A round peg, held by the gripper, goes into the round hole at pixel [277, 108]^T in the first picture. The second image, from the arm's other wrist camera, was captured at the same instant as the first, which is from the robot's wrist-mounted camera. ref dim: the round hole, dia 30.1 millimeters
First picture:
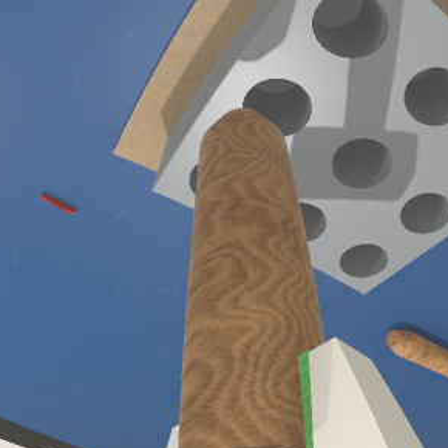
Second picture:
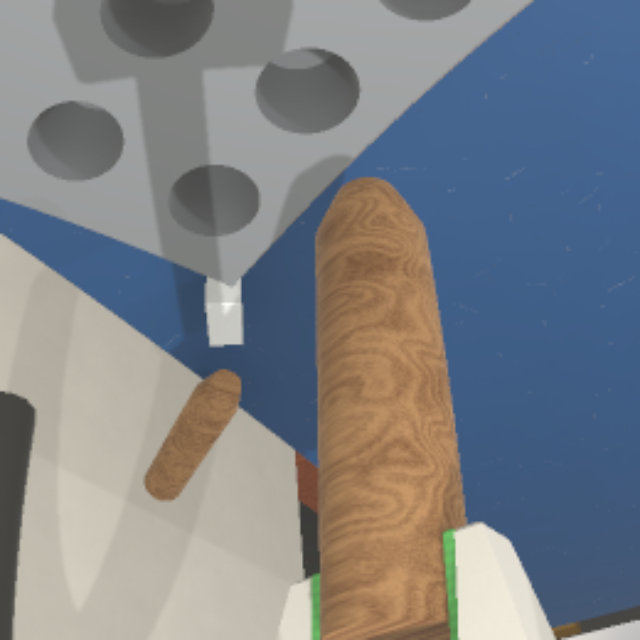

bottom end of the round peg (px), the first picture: (242, 129)
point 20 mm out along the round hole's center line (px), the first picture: (278, 130)
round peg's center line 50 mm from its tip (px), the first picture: (247, 216)
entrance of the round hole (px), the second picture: (307, 92)
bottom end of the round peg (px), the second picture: (367, 202)
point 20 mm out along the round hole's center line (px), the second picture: (312, 122)
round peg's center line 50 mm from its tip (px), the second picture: (379, 344)
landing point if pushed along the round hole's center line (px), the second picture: (350, 127)
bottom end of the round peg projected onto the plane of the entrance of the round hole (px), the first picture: (245, 84)
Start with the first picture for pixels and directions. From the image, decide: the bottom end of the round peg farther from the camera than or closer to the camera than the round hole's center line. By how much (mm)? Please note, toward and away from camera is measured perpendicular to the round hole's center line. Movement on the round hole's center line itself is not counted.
closer, 12.1 mm
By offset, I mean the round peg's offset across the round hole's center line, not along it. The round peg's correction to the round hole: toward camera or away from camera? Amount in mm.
Away from camera, 12.1 mm.
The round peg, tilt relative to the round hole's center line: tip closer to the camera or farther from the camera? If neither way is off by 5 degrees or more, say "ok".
ok
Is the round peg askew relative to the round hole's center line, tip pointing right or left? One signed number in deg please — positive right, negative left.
-3.5
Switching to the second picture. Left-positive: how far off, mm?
-10.1 mm
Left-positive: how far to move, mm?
10.1 mm
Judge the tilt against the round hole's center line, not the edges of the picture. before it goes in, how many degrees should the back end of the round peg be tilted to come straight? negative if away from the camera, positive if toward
+1.6°
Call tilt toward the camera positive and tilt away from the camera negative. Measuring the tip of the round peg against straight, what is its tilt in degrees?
+1.6°
